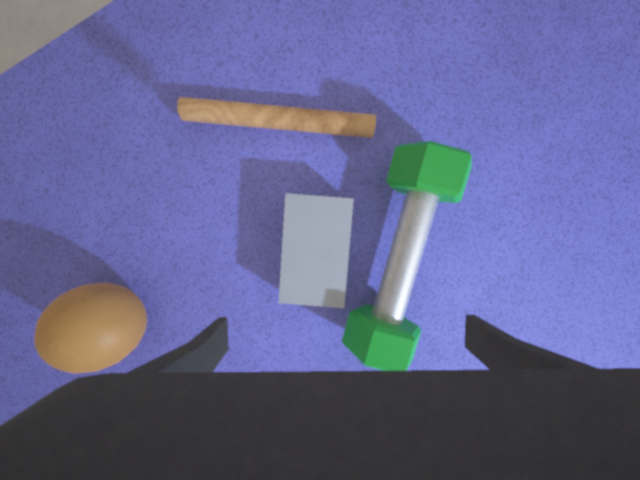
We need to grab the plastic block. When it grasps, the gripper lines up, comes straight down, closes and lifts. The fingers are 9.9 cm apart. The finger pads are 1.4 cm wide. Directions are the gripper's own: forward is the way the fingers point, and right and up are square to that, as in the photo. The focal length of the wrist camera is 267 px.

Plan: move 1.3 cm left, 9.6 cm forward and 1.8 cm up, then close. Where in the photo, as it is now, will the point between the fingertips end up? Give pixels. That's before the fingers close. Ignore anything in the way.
[317, 255]

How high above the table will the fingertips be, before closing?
2.8 cm

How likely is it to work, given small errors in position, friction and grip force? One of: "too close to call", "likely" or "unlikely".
too close to call
